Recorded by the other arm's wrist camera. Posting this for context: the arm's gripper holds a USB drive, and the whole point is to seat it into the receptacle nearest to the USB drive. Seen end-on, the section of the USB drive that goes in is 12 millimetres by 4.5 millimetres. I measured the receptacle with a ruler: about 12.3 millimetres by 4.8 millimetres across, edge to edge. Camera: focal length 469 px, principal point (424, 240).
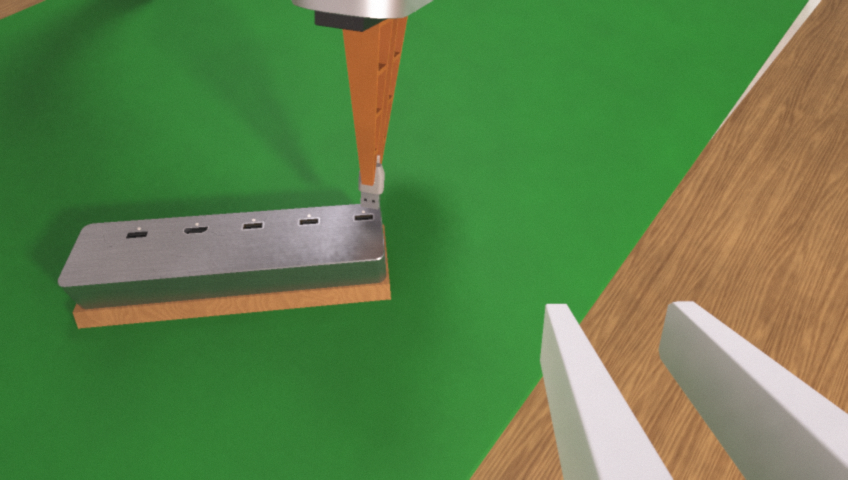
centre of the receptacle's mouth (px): (363, 217)
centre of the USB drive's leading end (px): (370, 206)
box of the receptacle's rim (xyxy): [354, 214, 373, 220]
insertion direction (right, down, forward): [-0.02, 0.66, 0.75]
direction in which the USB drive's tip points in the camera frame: [-0.11, 0.84, 0.54]
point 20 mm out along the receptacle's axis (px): (361, 195)
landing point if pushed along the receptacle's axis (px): (371, 217)
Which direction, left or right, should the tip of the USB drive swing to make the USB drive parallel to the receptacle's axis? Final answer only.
right
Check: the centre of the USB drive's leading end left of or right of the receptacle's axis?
right
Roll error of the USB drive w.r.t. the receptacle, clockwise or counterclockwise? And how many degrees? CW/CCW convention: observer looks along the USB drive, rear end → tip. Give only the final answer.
clockwise, 18°
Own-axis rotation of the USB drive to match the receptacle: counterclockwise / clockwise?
counterclockwise
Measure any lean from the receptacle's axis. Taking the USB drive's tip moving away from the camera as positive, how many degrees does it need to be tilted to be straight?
15°
